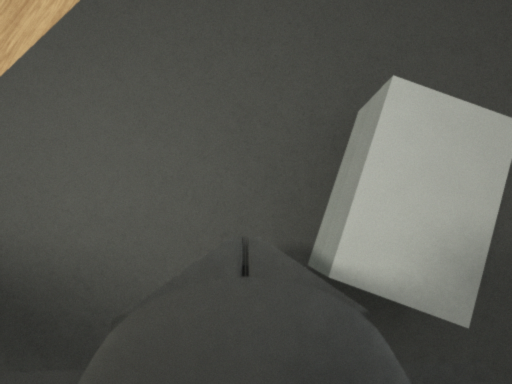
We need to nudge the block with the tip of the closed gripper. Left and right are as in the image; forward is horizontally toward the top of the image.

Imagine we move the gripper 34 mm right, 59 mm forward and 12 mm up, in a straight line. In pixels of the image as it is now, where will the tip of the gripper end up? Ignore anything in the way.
[329, 99]

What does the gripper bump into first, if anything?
Nothing
